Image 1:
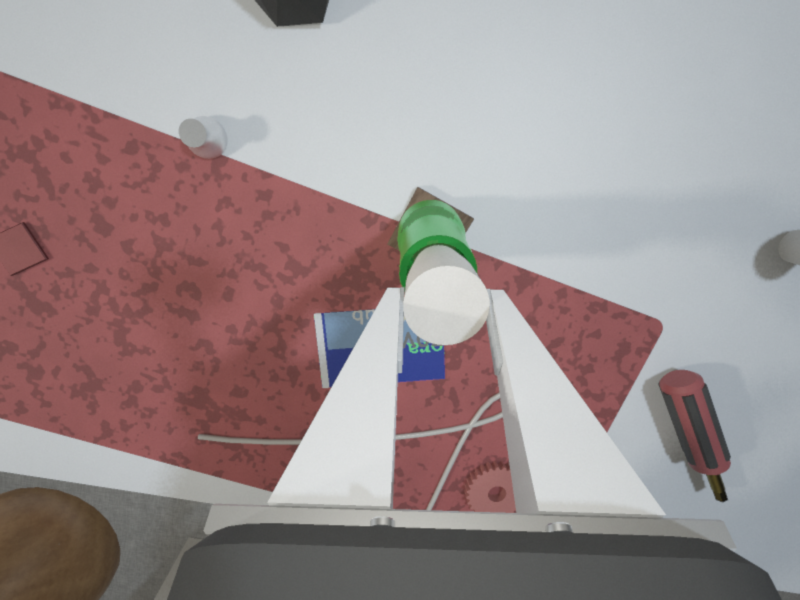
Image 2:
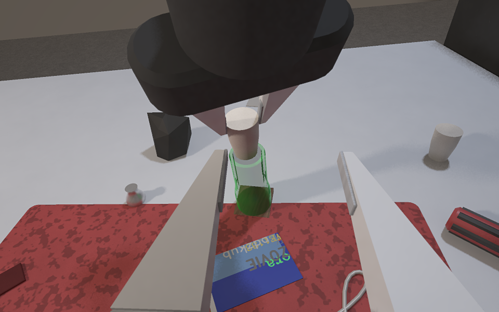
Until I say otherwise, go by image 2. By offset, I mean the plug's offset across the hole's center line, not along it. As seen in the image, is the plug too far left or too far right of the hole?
Too far left

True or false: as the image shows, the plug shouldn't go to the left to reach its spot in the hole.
True

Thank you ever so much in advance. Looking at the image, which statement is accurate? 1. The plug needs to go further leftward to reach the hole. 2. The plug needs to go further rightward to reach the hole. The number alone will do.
2

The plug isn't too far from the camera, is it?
Yes, it is.

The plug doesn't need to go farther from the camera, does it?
No, it doesn't.
